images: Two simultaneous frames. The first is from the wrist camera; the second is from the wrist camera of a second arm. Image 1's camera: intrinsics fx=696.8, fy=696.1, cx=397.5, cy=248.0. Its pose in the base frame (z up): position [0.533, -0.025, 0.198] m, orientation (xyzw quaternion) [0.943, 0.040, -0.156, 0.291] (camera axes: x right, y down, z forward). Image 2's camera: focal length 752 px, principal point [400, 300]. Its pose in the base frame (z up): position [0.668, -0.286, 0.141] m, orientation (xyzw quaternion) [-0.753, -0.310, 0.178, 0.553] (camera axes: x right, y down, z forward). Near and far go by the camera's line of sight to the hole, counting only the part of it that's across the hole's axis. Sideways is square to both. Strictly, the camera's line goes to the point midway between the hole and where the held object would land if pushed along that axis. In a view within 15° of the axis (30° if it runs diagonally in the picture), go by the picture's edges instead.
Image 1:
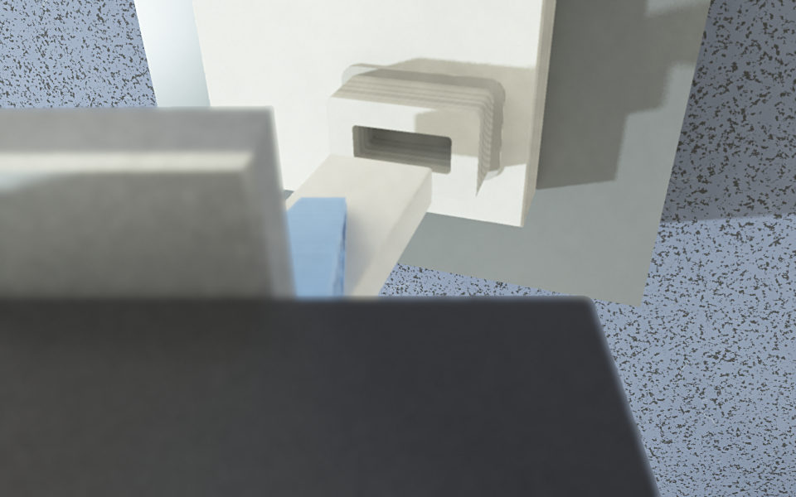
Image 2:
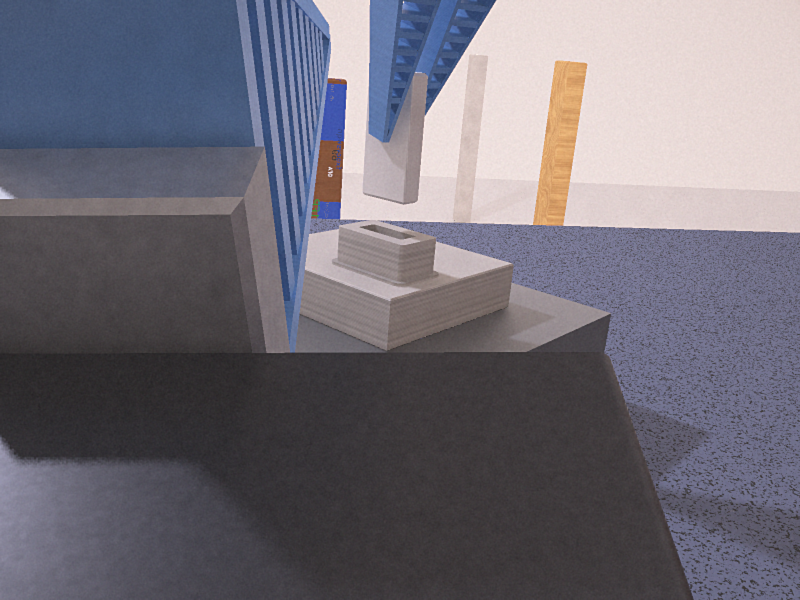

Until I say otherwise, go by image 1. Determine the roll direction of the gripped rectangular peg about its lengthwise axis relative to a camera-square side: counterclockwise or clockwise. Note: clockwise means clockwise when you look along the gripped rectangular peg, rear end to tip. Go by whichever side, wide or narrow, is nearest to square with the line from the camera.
counterclockwise
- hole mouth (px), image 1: [401, 149]
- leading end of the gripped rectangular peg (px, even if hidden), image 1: [381, 176]
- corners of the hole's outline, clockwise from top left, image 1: [351, 124], [451, 137], [450, 175], [353, 161]
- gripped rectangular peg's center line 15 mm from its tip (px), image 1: [351, 216]
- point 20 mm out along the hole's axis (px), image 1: [366, 196]
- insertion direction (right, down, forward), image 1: [0.32, -0.54, 0.78]
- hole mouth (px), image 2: [387, 231]
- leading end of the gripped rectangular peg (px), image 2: [389, 198]
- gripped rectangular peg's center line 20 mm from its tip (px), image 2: [393, 142]
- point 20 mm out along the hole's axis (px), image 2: [391, 176]
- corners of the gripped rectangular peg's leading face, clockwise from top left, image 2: [364, 194], [376, 193], [415, 203], [403, 204]
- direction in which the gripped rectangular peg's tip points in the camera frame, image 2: [-0.07, 0.94, 0.32]
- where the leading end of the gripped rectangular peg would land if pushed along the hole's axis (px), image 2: [387, 231]
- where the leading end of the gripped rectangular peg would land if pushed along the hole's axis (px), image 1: [401, 149]
